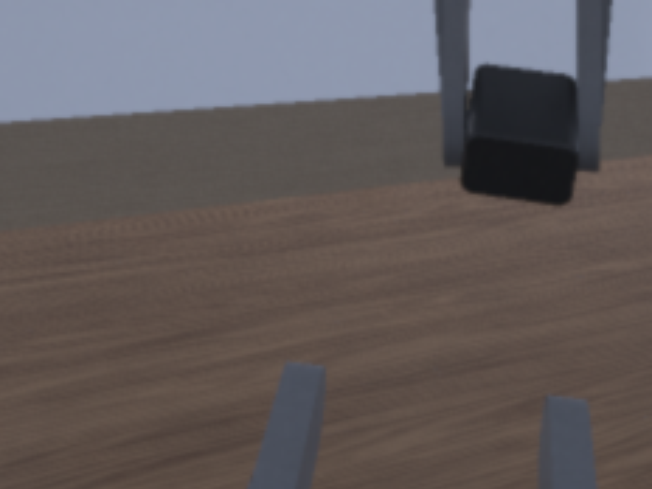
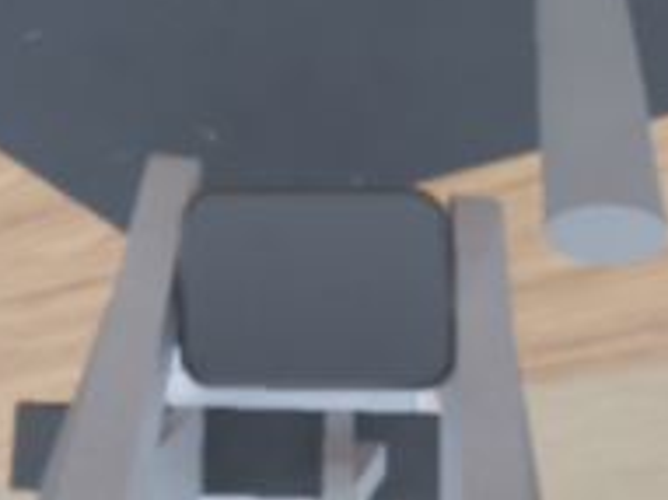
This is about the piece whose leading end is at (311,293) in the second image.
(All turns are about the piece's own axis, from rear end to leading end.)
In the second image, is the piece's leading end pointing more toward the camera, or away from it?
Away
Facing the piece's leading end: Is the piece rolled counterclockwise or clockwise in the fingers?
Clockwise
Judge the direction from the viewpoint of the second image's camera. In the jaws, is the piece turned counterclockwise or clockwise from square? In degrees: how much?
7.0 degrees counterclockwise
